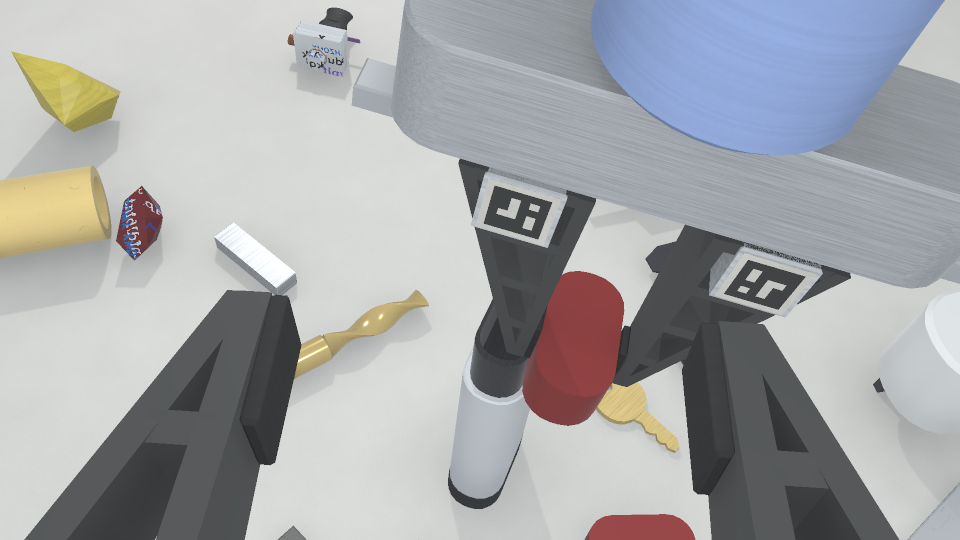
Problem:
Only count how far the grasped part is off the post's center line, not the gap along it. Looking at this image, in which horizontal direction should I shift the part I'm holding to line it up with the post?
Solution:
To the left.
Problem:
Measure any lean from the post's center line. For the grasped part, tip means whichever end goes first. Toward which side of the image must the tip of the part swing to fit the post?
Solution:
Right
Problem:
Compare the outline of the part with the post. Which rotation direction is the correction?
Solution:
Clockwise
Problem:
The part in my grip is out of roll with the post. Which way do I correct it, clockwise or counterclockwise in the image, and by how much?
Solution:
Clockwise, by 9°.
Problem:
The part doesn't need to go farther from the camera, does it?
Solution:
Yes, it does.
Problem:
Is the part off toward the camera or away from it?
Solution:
toward
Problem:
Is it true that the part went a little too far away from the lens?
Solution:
No
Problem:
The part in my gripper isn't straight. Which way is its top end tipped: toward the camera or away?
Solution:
Away from the camera.
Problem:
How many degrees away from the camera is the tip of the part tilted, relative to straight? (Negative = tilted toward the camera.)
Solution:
-3°
